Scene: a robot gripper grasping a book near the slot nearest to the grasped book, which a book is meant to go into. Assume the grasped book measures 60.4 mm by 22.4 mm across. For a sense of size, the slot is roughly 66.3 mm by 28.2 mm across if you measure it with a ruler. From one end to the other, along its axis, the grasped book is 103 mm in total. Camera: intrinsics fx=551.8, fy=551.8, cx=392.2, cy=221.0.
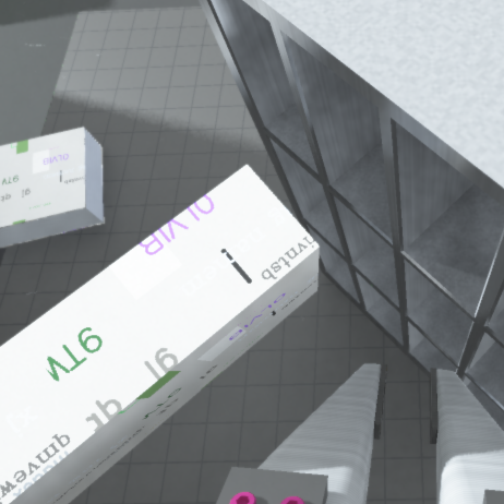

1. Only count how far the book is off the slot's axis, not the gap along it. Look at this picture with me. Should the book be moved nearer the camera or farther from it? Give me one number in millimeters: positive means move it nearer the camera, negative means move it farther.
+3.4 mm

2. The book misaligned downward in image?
Yes

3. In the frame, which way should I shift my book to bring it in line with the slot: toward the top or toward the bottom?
top

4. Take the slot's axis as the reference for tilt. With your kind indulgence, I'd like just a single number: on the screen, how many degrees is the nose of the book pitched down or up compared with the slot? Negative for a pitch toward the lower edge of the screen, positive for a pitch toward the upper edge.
-2°

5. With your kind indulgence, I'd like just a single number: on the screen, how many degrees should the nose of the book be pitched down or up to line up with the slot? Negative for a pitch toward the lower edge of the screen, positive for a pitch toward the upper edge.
+2°

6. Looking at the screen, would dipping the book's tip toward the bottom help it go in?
No
